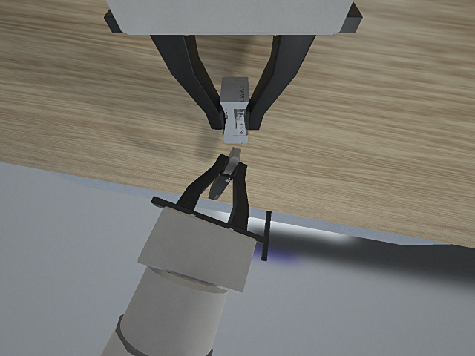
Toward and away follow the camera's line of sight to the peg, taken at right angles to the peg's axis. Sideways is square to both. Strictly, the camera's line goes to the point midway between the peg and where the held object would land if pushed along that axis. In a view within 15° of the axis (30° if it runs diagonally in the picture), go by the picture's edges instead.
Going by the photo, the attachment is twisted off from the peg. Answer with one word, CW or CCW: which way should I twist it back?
CW

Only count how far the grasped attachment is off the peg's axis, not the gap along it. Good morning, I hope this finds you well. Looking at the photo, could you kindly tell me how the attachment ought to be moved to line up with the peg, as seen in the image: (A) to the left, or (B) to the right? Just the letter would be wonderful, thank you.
B

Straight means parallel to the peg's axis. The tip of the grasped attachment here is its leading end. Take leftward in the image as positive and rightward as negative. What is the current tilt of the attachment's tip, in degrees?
-17.1°
